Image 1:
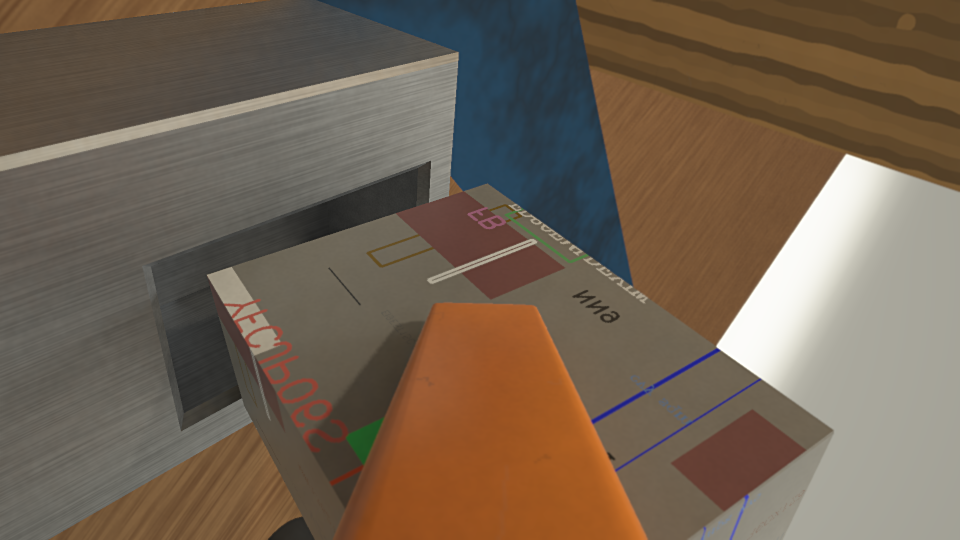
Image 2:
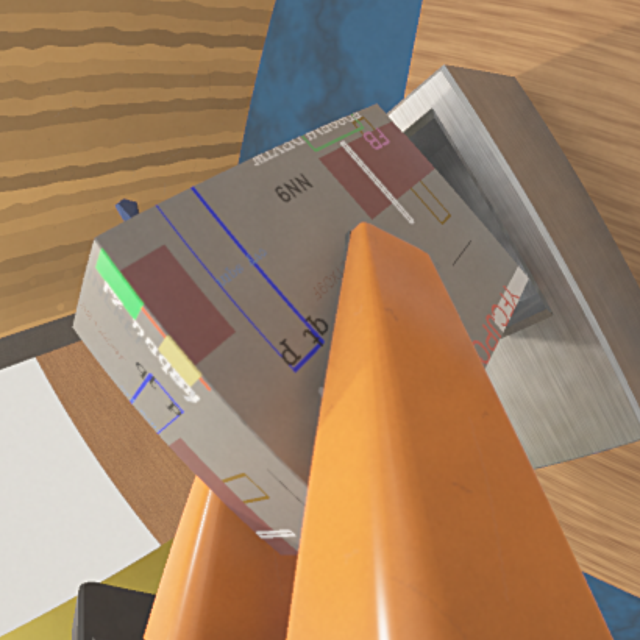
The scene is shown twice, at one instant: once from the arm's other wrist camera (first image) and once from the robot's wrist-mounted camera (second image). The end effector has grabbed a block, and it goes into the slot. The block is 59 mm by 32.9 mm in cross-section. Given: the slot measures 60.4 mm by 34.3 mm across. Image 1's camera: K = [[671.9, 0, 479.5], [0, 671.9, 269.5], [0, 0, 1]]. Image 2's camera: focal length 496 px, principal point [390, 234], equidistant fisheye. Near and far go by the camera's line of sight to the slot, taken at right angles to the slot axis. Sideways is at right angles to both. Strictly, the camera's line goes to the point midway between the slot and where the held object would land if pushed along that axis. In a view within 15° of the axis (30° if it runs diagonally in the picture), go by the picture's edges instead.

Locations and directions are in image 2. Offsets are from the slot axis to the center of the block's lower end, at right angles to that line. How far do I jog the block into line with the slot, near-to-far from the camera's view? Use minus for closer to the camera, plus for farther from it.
-1 mm
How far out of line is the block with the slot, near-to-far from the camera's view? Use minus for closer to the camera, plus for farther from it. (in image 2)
+1 mm
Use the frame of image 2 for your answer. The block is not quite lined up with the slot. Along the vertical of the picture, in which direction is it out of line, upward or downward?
Upward
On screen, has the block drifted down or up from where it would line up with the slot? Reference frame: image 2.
Up
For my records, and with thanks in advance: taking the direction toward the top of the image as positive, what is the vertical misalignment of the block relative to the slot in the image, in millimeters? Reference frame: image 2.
+7 mm
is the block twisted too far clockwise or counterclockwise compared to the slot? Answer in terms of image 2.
counterclockwise
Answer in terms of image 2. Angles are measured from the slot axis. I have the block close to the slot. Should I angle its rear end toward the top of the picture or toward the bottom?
Top
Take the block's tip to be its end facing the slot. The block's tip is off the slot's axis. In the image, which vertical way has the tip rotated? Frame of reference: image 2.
Up
